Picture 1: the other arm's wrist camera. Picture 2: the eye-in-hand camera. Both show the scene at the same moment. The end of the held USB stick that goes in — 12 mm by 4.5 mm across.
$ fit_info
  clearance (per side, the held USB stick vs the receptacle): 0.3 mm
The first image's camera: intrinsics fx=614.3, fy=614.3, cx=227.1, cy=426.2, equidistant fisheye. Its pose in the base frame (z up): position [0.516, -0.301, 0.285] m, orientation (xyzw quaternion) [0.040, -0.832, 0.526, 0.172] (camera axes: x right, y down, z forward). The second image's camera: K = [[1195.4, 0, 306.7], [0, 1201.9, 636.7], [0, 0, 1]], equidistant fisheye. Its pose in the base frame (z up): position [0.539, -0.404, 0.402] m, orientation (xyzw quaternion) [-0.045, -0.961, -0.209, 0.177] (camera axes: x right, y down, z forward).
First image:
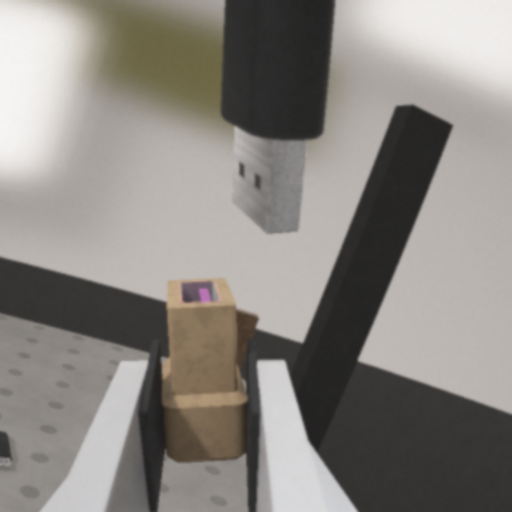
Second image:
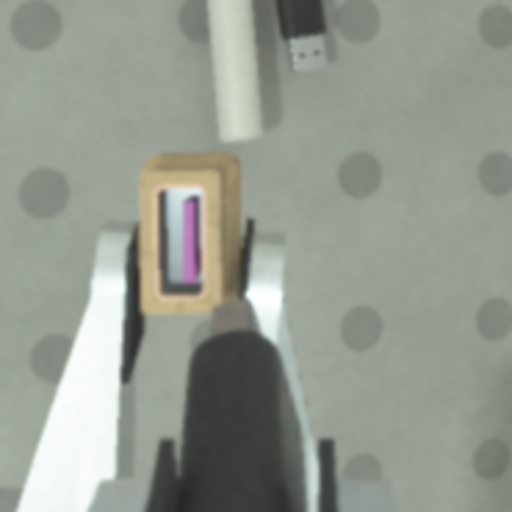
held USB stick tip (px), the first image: [263, 216]
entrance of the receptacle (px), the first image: [198, 291]
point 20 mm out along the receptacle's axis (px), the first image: [194, 156]
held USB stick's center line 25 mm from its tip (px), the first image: [276, 21]
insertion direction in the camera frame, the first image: [0.02, 0.89, 0.45]
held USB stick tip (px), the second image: [246, 350]
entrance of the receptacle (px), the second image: [180, 242]
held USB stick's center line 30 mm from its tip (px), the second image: [246, 495]
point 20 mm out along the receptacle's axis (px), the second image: [162, 263]
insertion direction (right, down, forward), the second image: [-0.01, -0.42, 0.91]
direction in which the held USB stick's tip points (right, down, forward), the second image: [-0.04, -0.62, 0.78]
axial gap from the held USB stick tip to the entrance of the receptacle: 12 mm
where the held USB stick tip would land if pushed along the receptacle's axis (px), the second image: [250, 330]
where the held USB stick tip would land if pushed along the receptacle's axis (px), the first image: [263, 308]
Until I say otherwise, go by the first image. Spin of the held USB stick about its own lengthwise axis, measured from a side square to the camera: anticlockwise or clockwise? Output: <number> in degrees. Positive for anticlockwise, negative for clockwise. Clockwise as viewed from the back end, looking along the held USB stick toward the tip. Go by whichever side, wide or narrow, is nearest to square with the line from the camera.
24
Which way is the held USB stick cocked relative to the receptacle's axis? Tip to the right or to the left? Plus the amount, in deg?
left, 3°
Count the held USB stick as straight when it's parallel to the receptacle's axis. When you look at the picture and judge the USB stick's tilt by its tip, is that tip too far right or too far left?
The tip is too far left.
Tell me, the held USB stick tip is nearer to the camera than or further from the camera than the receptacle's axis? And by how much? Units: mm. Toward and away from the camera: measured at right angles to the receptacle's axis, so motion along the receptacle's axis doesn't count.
nearer, 10 mm
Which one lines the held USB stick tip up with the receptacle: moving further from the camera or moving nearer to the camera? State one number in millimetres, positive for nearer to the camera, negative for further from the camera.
-10
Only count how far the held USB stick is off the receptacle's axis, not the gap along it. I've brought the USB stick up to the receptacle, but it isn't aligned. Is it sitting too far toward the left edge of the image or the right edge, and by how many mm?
The right edge, 9 mm
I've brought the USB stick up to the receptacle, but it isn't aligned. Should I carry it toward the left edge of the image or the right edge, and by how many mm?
The left edge, 9 mm
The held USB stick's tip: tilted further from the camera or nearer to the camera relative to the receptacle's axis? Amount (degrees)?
further, 13°
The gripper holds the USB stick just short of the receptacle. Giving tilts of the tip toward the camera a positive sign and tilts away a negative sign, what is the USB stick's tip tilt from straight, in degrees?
-13°
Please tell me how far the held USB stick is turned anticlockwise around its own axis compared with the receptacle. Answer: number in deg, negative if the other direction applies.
15
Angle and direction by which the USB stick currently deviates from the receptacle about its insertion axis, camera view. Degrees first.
15° counterclockwise
